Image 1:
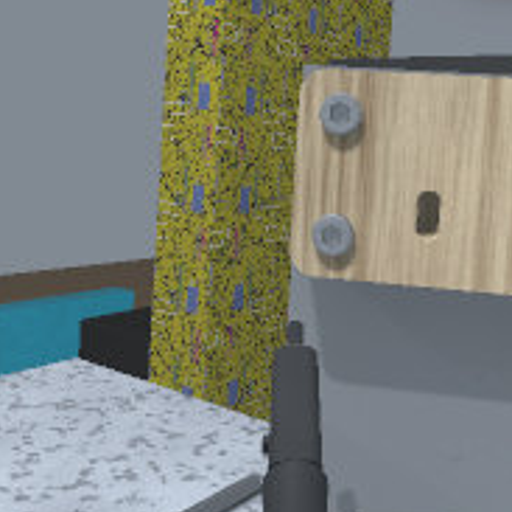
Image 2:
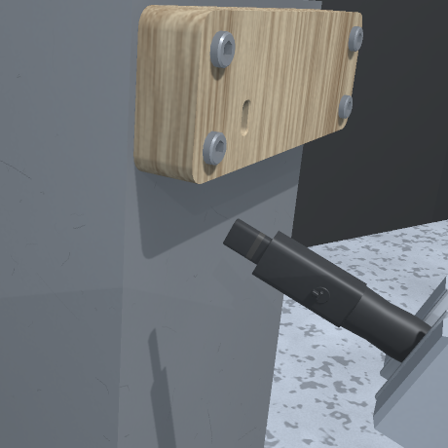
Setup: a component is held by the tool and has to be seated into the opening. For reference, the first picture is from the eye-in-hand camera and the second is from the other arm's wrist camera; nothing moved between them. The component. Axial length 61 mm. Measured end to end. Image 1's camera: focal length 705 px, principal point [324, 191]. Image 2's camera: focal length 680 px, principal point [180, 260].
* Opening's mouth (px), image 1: [428, 215]
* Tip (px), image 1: [295, 336]
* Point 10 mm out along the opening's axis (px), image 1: [427, 222]
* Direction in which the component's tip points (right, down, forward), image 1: [-0.04, -0.44, 0.90]
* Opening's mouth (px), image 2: [245, 118]
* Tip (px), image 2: [230, 230]
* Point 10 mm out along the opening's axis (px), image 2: [300, 127]
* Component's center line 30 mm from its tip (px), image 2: [397, 333]
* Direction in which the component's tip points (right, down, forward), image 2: [-0.84, -0.53, 0.12]
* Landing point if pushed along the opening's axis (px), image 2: [196, 222]
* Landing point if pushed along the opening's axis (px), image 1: [304, 324]

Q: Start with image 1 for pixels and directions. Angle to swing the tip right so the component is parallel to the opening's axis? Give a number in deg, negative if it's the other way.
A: 10

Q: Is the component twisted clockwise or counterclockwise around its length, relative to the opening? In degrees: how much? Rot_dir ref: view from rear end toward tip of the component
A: Counterclockwise, 1 degree

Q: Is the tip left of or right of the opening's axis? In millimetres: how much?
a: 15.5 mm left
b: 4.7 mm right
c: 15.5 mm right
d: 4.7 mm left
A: a

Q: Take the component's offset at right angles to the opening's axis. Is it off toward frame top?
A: No

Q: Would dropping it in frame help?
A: No

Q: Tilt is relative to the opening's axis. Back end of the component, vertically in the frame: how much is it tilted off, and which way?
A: 24°, down

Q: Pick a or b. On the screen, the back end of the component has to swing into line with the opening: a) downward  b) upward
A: b

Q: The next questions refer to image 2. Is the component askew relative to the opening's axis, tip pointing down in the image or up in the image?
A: Up

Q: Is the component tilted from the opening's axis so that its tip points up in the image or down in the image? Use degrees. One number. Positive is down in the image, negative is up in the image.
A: -19
